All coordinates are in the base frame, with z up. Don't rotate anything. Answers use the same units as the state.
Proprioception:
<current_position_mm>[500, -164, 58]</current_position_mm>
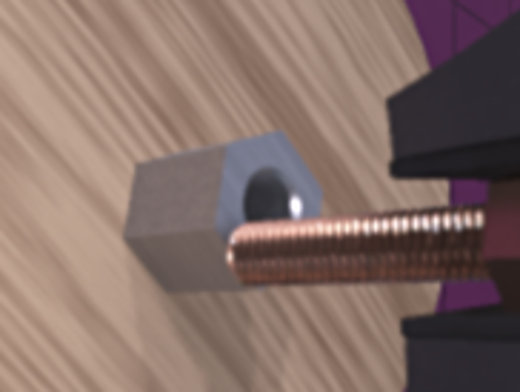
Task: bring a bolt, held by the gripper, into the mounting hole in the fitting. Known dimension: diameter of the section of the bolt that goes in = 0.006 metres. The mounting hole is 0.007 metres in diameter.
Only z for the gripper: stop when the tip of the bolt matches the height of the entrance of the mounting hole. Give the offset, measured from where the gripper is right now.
[0, 0, 0]

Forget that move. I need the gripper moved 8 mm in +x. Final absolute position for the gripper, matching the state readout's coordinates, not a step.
[508, -164, 58]
